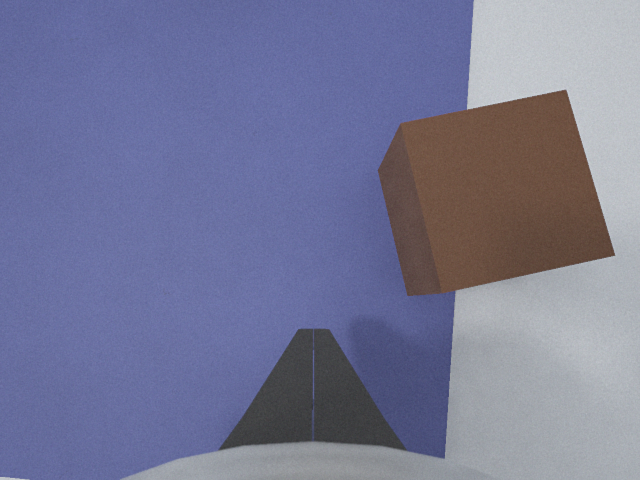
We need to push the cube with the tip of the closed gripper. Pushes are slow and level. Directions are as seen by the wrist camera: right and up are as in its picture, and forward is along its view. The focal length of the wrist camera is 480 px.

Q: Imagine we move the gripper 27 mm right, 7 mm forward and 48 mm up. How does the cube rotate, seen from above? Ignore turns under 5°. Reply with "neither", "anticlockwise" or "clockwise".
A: clockwise
